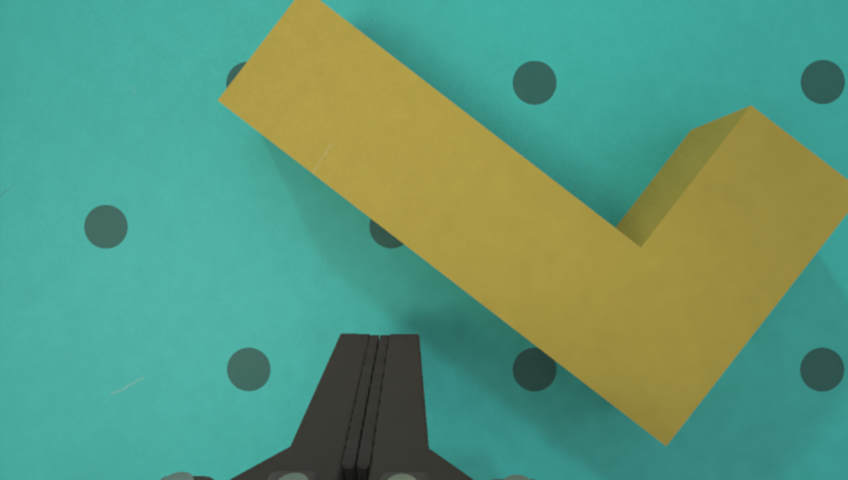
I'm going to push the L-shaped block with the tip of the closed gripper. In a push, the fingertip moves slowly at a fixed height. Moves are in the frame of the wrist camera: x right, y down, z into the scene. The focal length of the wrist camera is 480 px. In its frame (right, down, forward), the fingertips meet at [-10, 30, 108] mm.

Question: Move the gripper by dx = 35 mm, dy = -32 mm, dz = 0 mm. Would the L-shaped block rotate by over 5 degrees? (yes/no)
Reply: no
